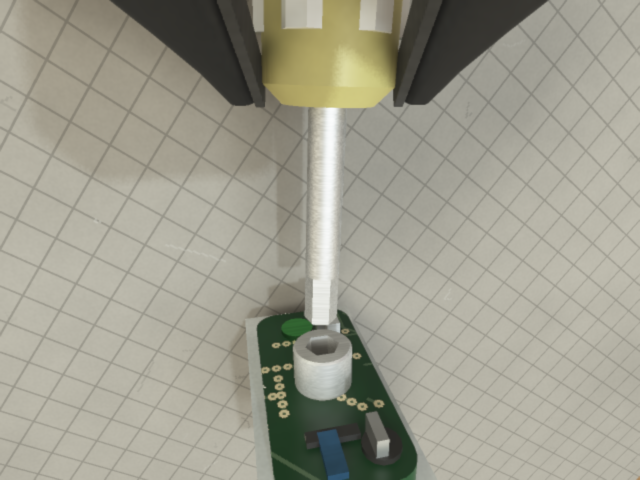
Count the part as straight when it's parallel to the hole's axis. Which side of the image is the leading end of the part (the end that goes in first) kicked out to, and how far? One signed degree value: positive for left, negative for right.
3°

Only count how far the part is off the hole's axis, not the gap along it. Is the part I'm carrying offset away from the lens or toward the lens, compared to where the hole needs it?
It's offset away from the lens.

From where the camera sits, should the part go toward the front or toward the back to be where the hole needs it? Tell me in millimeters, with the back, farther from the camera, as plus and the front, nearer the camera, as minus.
-2 mm

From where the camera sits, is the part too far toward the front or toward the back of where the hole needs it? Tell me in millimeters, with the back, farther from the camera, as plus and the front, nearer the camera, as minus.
+2 mm

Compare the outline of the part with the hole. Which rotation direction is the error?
Clockwise

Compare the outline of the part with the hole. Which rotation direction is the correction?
Counterclockwise

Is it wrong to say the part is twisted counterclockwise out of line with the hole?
Yes
